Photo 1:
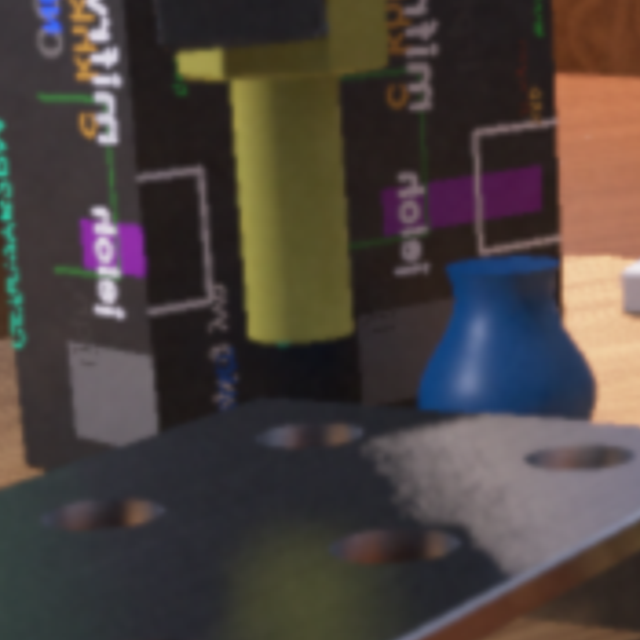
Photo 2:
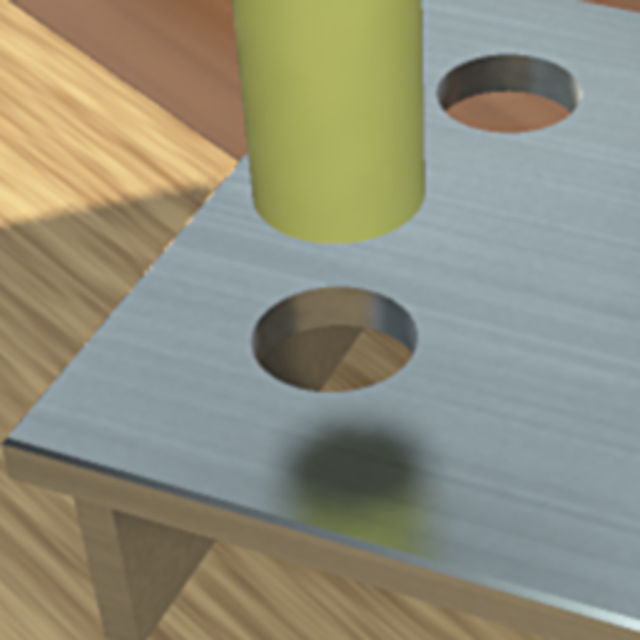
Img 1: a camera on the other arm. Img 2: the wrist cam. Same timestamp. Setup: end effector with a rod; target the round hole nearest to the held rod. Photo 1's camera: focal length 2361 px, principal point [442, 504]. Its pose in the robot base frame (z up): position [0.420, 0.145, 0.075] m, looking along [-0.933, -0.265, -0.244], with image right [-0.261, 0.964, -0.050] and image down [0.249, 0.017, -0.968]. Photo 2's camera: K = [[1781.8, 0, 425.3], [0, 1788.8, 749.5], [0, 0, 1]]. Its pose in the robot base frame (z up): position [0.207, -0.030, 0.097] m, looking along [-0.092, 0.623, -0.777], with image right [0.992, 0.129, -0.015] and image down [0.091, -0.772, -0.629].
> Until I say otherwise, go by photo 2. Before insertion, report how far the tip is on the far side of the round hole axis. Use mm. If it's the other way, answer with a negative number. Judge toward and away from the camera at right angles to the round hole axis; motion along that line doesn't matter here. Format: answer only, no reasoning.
-0.1
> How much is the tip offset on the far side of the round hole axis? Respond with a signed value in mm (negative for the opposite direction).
-0.1
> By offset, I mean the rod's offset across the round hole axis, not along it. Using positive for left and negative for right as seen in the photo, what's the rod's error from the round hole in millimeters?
-0.9 mm
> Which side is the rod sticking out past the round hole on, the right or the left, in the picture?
right
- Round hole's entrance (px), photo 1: [309, 435]
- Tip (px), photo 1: [301, 332]
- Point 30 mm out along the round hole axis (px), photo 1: [291, 152]
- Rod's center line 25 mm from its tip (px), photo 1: [285, 92]
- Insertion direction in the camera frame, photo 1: [0.05, 0.97, 0.24]
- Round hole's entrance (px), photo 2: [334, 337]
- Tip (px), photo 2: [339, 192]
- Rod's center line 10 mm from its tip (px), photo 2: [330, 41]
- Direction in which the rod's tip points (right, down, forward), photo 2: [0.01, 0.63, 0.78]
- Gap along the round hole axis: 11.2 mm
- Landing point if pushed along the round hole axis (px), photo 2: [347, 338]
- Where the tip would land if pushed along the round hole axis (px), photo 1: [307, 437]
